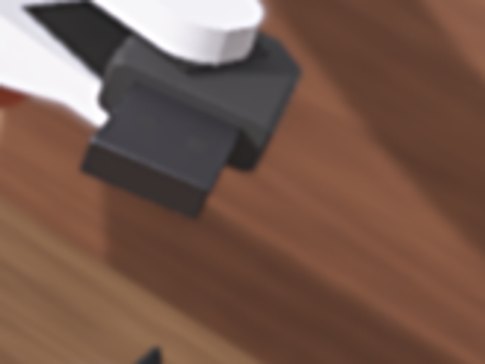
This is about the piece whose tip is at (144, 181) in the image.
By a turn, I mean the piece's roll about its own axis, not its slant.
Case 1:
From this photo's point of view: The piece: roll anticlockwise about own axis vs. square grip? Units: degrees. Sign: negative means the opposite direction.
-5
